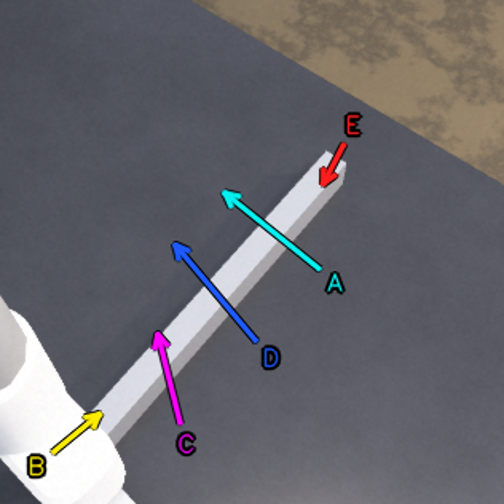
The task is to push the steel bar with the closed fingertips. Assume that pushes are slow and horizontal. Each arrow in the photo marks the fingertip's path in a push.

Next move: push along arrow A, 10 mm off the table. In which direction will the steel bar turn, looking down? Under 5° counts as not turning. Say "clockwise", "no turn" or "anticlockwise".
anticlockwise
